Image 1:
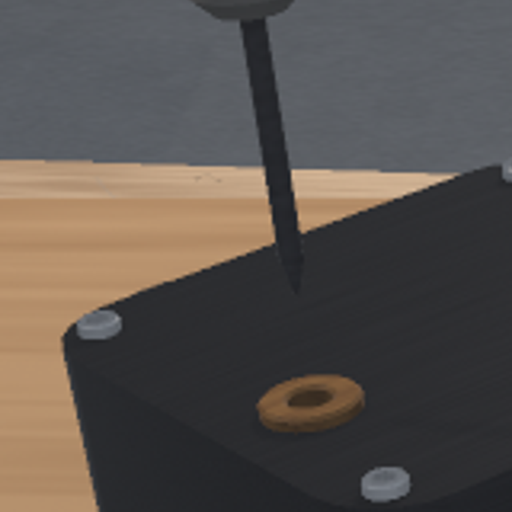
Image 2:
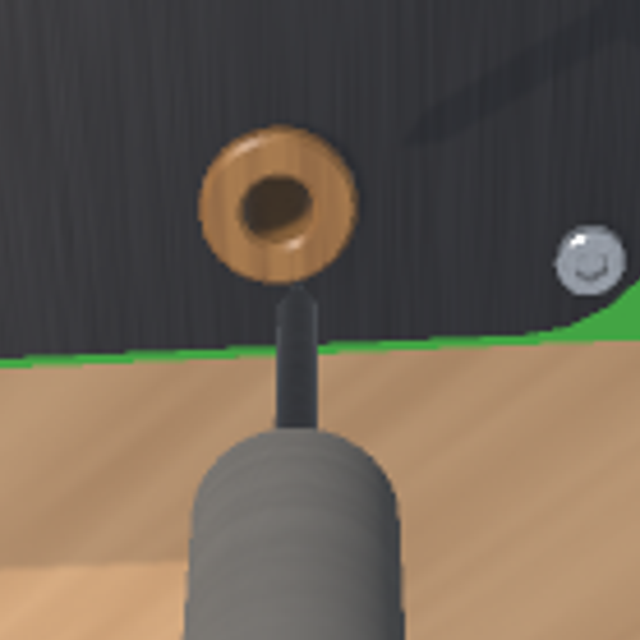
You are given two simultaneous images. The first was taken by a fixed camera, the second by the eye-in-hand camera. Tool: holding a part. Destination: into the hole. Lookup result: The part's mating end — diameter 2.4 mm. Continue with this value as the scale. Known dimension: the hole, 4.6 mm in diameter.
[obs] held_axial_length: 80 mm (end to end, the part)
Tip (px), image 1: [297, 296]
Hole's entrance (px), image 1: [309, 396]
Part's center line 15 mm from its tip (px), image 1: [272, 143]
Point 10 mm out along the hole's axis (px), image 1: [292, 300]
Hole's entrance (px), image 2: [279, 212]
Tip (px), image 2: [298, 285]
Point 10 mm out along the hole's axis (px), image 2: [283, 283]
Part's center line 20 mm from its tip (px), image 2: [296, 437]
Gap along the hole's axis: 11 mm
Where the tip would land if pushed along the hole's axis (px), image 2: [292, 209]
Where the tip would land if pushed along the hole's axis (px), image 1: [315, 398]
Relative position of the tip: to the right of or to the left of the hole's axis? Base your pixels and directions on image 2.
Right
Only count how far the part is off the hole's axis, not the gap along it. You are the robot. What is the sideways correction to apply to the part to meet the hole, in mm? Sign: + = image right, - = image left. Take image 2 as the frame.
-1 mm
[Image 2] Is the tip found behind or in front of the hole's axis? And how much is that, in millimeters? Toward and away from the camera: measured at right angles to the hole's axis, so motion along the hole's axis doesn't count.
0 mm
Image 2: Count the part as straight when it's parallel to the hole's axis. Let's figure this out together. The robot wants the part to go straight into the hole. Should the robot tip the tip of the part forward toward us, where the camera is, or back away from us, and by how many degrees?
Forward toward us, 2 degrees.
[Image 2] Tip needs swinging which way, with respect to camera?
Toward the camera.
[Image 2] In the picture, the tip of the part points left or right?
right
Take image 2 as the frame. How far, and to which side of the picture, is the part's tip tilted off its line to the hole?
2° to the right
